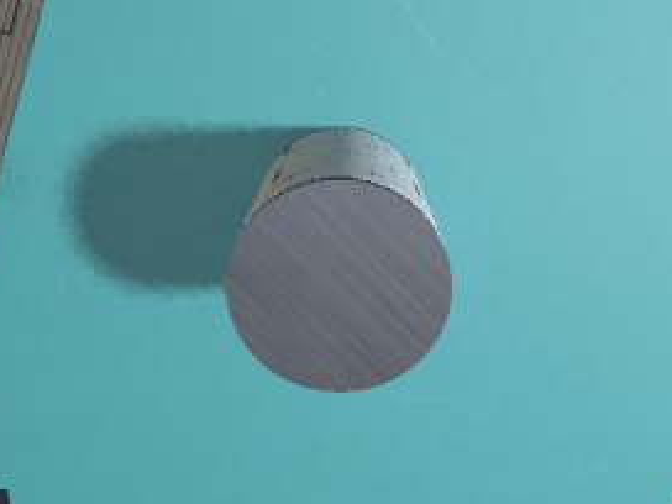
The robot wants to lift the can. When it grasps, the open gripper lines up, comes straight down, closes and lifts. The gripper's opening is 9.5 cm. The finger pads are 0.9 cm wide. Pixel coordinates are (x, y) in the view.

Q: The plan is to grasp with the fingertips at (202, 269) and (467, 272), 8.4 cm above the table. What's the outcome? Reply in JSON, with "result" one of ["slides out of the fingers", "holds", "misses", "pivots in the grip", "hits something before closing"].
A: {"result": "holds"}
